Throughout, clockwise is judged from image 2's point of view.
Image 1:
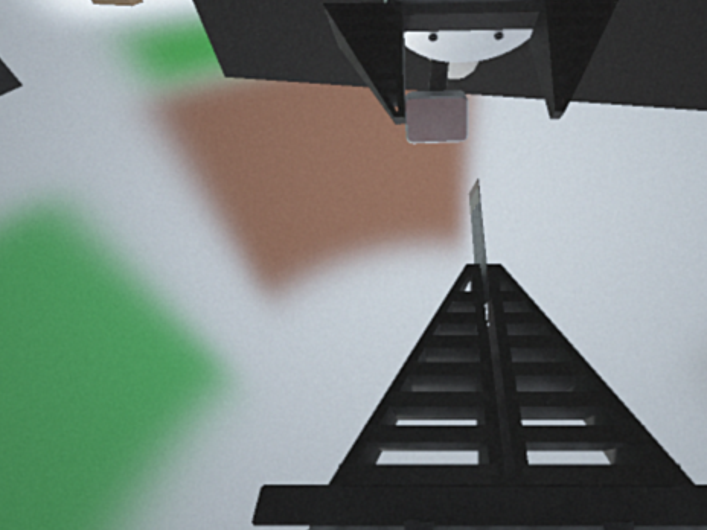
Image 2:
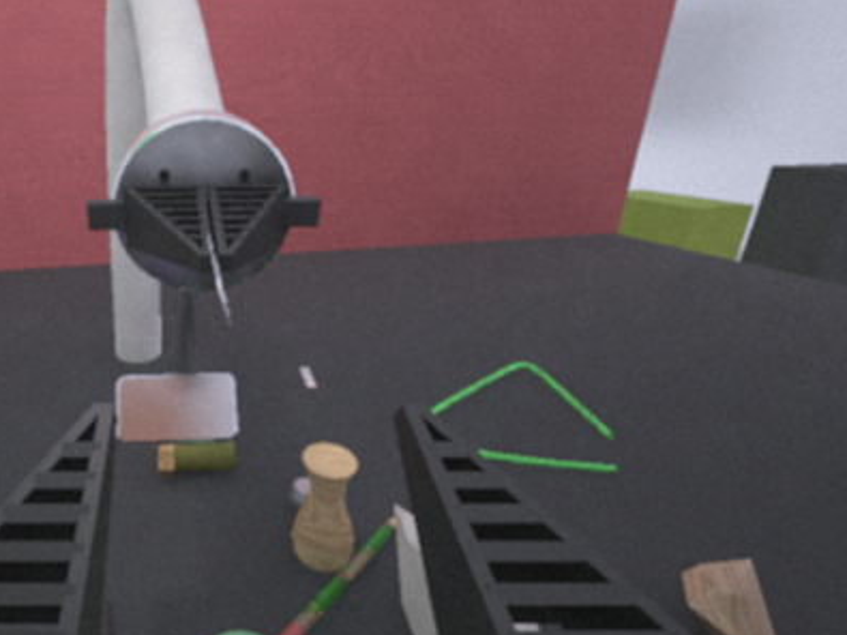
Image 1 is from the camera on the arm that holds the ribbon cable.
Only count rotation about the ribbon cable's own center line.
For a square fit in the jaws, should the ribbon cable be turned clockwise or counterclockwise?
clockwise
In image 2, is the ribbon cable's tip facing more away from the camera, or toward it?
toward
